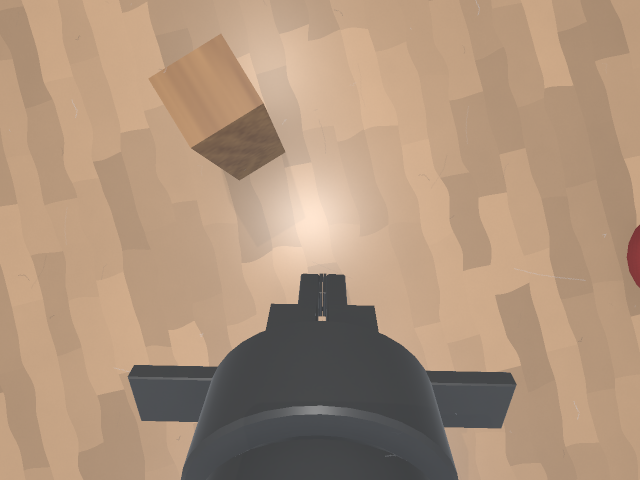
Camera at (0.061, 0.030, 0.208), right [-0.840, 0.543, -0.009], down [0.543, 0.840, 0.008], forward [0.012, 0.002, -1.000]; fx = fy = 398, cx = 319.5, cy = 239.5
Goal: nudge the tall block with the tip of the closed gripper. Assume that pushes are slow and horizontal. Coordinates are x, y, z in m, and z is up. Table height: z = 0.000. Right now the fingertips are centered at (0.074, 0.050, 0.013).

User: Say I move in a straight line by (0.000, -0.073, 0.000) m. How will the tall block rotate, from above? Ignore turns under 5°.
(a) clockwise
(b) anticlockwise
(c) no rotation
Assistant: a

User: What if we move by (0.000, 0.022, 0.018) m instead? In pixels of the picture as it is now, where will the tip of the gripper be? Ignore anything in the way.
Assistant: (349, 330)

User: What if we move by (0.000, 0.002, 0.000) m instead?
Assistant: (324, 287)

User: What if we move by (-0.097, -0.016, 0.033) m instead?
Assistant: (503, 130)

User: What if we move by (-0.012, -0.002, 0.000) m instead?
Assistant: (342, 268)
